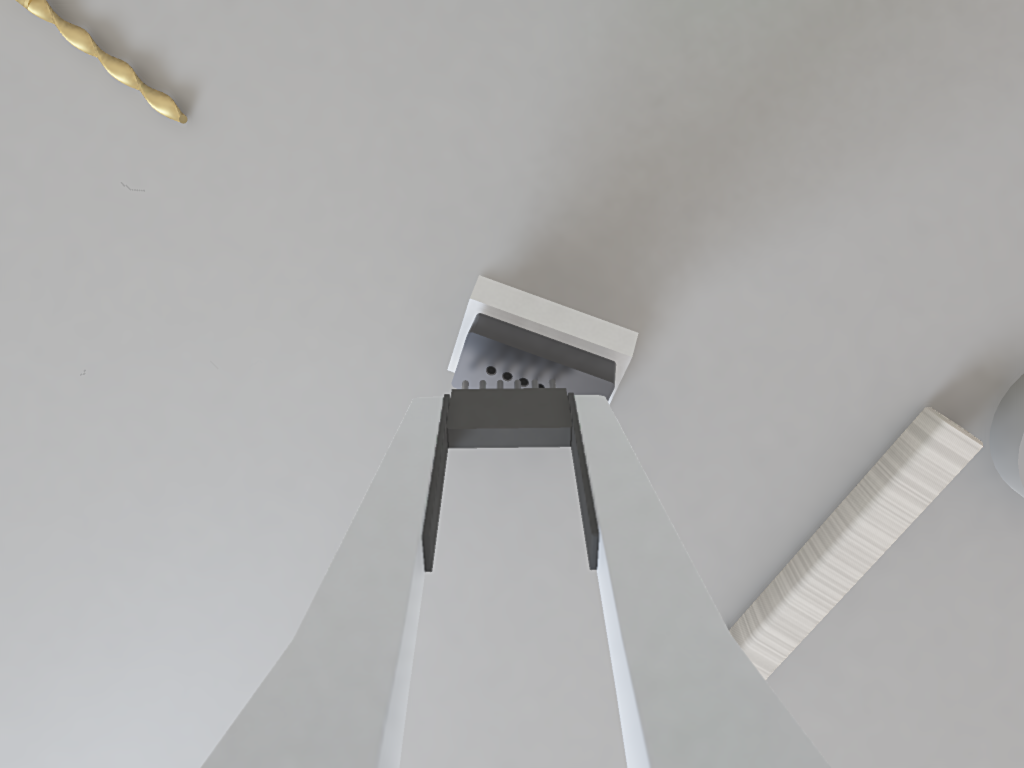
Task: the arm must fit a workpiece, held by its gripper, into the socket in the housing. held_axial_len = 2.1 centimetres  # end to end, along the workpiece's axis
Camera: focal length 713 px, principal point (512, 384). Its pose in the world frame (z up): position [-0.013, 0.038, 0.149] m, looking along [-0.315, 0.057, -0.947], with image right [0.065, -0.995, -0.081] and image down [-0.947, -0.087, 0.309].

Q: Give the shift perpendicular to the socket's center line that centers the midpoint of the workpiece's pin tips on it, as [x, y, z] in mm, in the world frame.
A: [-1.1, -4.5, 0.0]
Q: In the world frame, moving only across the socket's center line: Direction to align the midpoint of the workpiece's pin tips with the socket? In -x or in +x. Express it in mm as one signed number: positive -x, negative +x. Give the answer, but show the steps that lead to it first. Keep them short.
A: Move right ≈ 4.6 mm, along [-0.20, -0.98, 0.02]
Move away from the camera ≈ 0.2 mm, along [-0.95, 0.19, -0.23]
x: 4.6 × -0.2 + 0.2 × -0.95 = -1.1 mm
Answer: 1.1
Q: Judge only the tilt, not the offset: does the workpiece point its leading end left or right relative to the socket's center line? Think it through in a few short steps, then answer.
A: Leading end at (508, 382)
20 mm back along its center line: (509, 434)
If it were straight, that would be at (490, 439)
The difference has a component of 16.3 px right
At about 5.62 px/mm, that's 16.3 / 5.62 = 2.9 mm
Its rear end leans asin(2.9 / 20) = 8° that way, so its leading end points left
Answer: Left
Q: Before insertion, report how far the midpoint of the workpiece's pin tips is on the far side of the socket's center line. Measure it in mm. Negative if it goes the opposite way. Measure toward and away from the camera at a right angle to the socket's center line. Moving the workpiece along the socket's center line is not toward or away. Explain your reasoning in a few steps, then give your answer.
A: Leading end at (508, 382), socket at (531, 385)
Gap along the axis ≈ 1.7 mm
Pushed straight in, it lands at (510, 378)
Its miss has a component of 0.7 px towards the camera
Scale that way ≈ 4.16 px/mm
Offset = 0.7 / 4.16 = 0.2 mm
Answer: -0.2
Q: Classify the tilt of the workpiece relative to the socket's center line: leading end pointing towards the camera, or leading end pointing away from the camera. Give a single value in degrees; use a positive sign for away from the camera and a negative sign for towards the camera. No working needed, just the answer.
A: 6
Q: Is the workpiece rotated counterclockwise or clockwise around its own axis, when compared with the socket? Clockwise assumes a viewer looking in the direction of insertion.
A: Counterclockwise
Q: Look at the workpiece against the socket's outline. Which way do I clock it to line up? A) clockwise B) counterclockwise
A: A
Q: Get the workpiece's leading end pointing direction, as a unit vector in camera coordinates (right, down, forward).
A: [-0.01, -0.46, 0.89]
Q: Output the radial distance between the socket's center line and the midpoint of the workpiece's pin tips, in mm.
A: 4.6 mm
